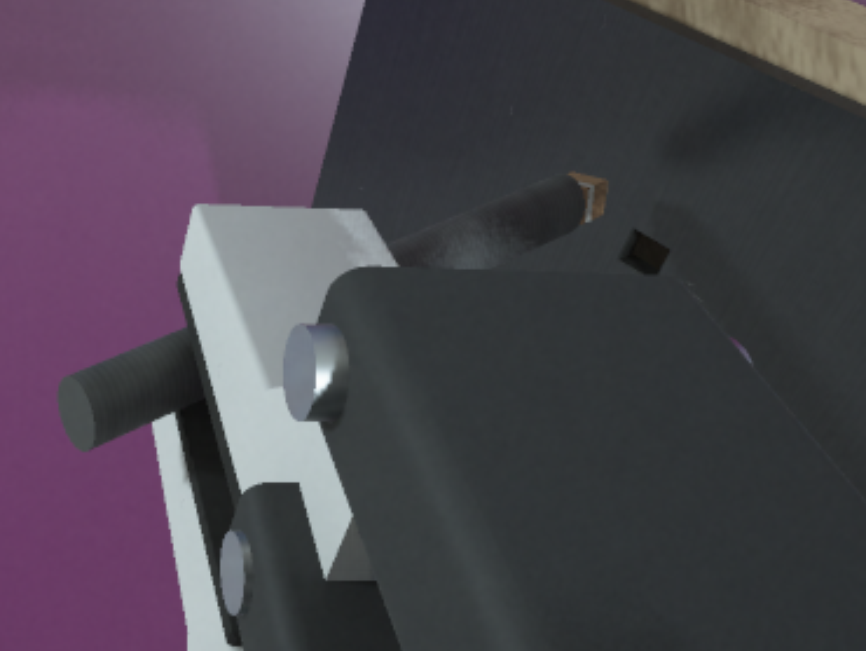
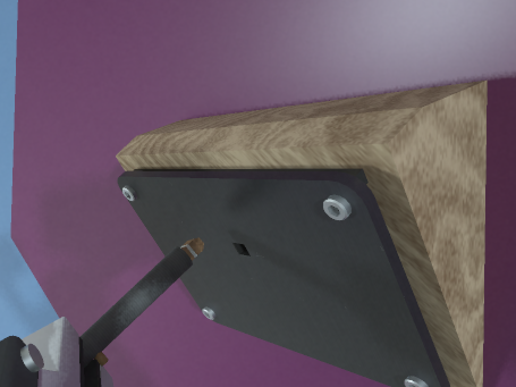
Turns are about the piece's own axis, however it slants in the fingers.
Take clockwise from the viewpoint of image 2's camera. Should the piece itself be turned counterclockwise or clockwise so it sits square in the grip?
clockwise
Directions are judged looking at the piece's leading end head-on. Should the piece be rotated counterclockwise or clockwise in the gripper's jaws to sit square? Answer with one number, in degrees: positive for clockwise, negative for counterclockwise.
-18
